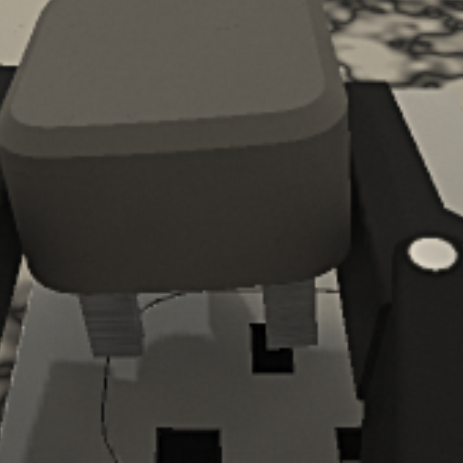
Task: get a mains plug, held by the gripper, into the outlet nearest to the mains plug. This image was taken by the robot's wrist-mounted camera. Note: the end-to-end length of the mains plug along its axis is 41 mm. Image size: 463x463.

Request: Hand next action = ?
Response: Swing the mains plug's top 8 degrees to the right, pivoting on its lower end. Shift the mains plug 10.5 mm to the right and 11.6 mm toward the viewer. Then slide it straight in.
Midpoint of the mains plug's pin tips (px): x=206, y=296
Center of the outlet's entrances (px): x=275, y=389
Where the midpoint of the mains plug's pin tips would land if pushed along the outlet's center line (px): x=204, y=319
